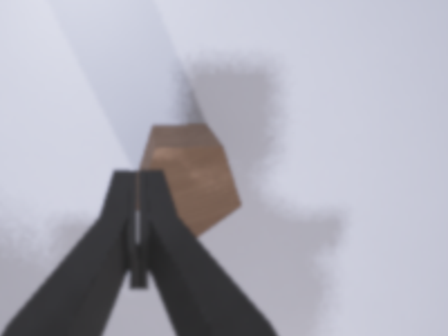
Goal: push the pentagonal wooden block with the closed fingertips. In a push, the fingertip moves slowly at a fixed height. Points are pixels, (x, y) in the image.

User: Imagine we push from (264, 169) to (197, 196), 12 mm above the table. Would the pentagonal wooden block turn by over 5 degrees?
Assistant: Yes.
